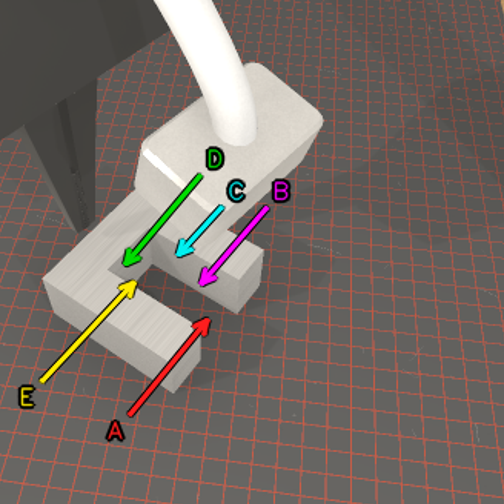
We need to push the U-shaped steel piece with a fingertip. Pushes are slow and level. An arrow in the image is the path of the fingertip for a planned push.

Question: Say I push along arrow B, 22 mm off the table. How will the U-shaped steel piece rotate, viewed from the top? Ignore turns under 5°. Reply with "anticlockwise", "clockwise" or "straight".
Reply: clockwise
